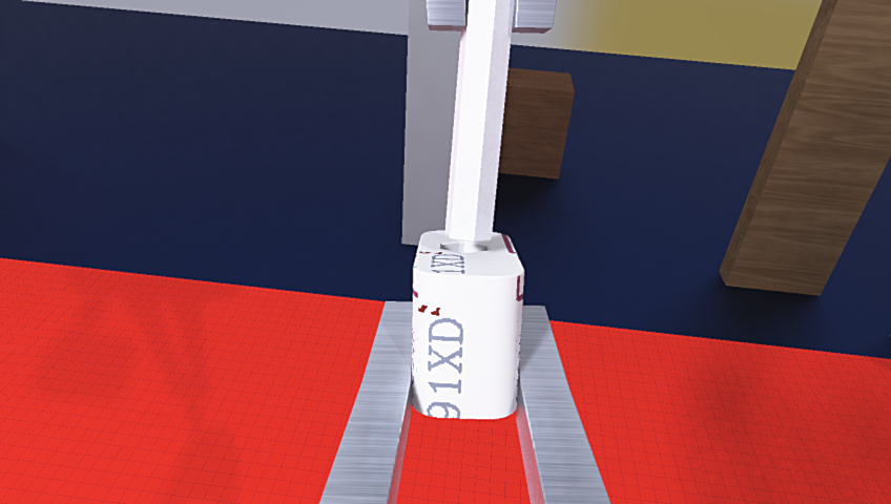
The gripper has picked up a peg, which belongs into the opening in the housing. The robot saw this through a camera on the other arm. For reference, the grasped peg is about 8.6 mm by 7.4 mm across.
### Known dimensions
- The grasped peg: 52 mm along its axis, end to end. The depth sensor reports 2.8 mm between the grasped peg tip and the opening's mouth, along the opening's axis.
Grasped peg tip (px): (467, 237)
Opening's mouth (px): (464, 246)
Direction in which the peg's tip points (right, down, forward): [-0.08, 0.97, 0.22]
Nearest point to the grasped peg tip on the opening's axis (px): (465, 231)
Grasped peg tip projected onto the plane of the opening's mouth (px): (467, 253)
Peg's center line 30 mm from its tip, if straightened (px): (473, 61)
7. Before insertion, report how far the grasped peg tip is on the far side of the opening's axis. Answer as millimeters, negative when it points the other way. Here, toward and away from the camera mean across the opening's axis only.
-5.5
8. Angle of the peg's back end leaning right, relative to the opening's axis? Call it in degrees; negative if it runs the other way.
3
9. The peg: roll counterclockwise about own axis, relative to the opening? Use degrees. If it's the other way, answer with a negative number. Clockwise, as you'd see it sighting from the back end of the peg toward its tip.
12
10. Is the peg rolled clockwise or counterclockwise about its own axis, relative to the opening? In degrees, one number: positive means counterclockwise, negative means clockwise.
12
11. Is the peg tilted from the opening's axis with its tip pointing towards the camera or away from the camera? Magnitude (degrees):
0°
